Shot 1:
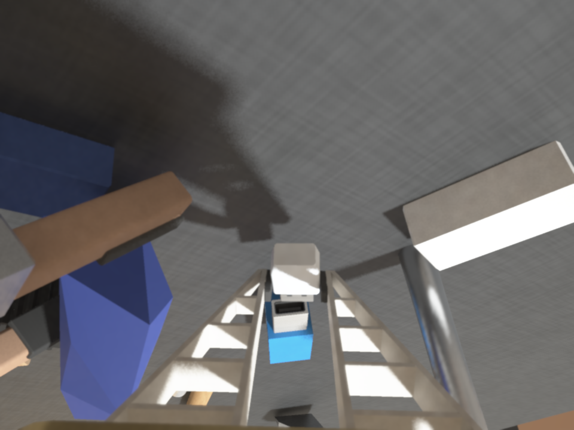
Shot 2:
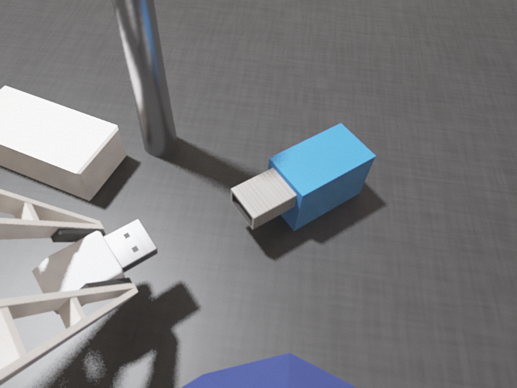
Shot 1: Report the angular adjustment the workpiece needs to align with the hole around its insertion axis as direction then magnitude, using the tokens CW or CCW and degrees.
CCW 8.4
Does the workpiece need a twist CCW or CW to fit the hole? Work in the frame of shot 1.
It needs an 8.4° twist CCW.
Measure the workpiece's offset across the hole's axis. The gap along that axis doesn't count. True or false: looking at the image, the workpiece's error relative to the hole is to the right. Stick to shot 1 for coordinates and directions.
True
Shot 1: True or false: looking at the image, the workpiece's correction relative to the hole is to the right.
False
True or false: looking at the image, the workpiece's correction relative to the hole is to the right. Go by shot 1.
False
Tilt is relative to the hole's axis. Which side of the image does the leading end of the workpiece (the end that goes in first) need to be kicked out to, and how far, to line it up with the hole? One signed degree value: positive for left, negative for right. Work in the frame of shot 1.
2.7°
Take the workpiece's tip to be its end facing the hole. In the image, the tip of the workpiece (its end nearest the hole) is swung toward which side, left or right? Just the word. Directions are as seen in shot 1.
right
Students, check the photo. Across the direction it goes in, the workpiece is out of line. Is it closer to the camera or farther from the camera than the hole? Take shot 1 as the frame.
Closer
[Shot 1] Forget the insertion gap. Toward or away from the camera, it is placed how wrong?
Too much toward the camera
